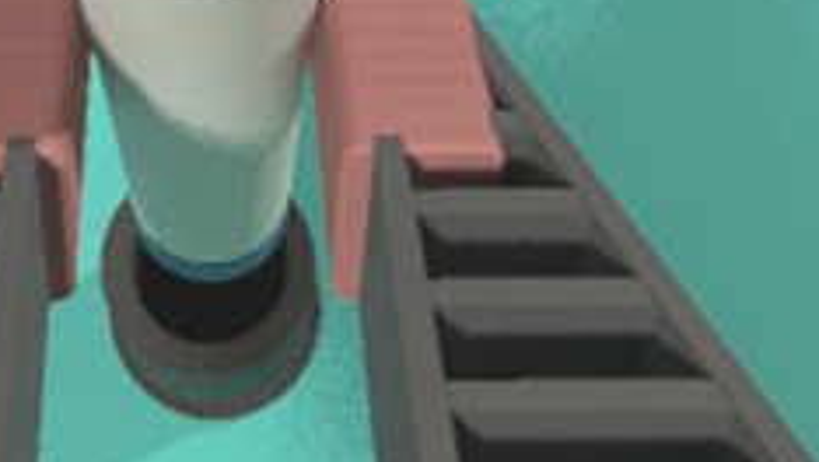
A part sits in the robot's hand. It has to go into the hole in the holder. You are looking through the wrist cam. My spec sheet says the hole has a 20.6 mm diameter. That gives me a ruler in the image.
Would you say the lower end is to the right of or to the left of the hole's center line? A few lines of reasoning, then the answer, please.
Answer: Lower end at (210, 207), hole at (207, 264)
Gap along the axis ≈ 18.4 mm
Pushed straight in, it lands at (214, 238)
Its miss has a component of 7.5 px right
Scale that way ≈ 7.52 px/mm
Offset = 7.5 / 7.52 = 1.0 mm
Answer: Right
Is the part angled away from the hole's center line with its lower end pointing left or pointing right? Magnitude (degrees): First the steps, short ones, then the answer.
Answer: Lower end at (210, 207)
50 mm back along its center line: (204, 81)
If it were straight, that would be at (194, 85)
The difference has a component of 10.0 px right
At about 10.83 px/mm, that's 10.0 / 10.83 = 0.9 mm
Its rear end leans asin(0.9 / 50) = 1° that way, so its lower end points left
Answer: 1 deg left
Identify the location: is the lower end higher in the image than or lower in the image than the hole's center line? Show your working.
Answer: Lower end at (210, 207), hole at (207, 264)
Gap along the axis ≈ 18.4 mm
Pushed straight in, it lands at (214, 238)
Its miss has a component of 25.5 px toward the top of the picture
Scale that way ≈ 7.49 px/mm
Offset = 25.5 / 7.49 = 3.4 mm
Answer: Higher
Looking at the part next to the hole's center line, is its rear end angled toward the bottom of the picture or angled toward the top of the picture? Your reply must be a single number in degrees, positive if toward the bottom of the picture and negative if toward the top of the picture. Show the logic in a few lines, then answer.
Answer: Lower end at (210, 207)
50 mm back along its center line: (204, 81)
If it were straight, that would be at (194, 85)
The difference has a component of 3.1 px toward the top of the picture
At about 10.37 px/mm, that's 3.1 / 10.37 = 0.3 mm
Its rear end leans asin(0.3 / 50) = 0° that way
Answer: 0
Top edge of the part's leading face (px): (209, 142)
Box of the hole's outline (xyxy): [130, 188, 284, 342]
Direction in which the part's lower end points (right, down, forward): [0.03, 0.38, 0.93]
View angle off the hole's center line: 11 deg
